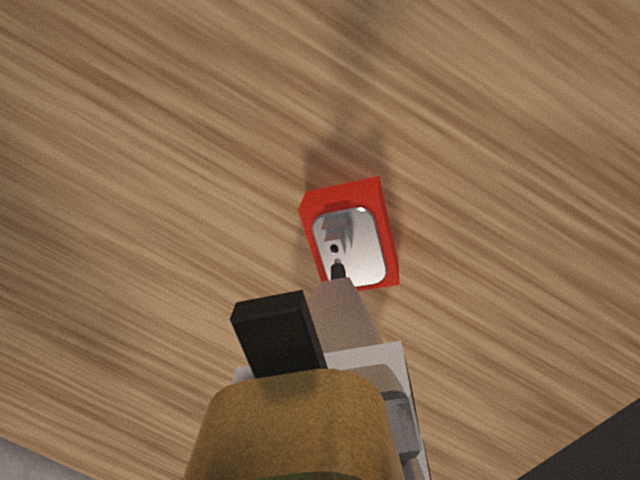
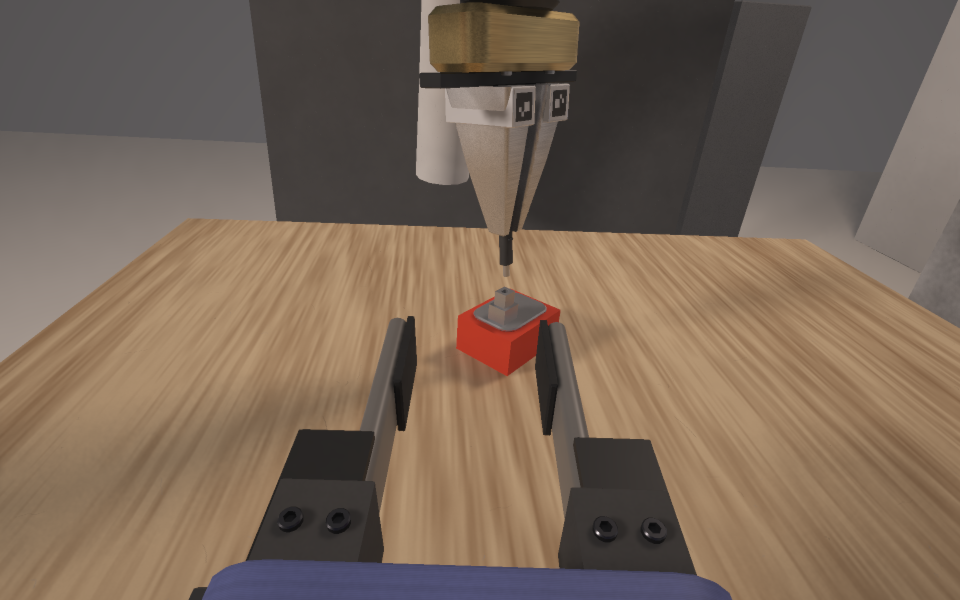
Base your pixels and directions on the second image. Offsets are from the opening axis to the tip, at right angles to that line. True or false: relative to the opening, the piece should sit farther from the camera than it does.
False
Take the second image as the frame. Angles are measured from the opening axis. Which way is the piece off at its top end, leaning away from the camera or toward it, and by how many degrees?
Away from the camera, 4°
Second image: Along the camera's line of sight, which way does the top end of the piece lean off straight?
Away from the camera
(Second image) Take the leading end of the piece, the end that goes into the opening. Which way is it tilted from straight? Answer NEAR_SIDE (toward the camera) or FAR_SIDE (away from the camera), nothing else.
NEAR_SIDE
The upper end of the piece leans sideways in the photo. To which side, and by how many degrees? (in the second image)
Left, 6°
